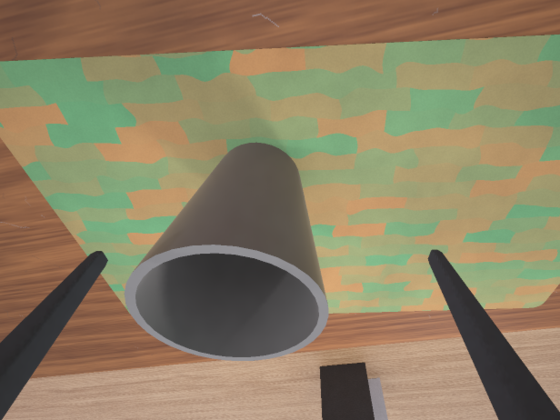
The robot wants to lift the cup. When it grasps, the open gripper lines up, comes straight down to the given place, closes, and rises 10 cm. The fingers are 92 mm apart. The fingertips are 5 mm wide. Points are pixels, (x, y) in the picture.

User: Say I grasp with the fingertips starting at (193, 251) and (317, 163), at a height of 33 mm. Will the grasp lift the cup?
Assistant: Yes.
